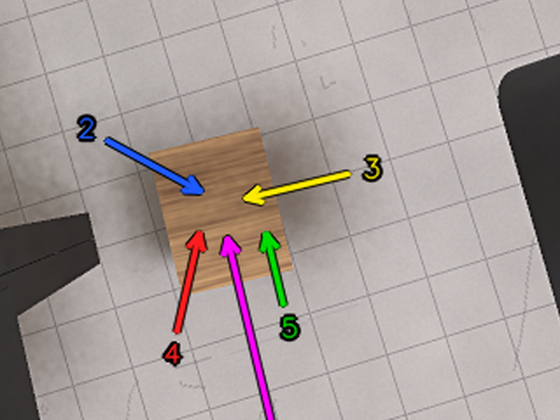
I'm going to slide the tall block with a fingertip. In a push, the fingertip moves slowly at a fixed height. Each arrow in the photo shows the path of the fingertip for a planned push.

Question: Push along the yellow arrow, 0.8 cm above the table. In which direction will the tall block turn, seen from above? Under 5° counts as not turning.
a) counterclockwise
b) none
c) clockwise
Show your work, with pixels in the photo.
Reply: The push goes from (348, 173) to (246, 198).
In the photo, it goes mostly left.
The center of mass is at (220, 206).
The push's line passes through the center of mass.
Pushing left, through the center of mass, slides it with almost no turn.
Answer: b
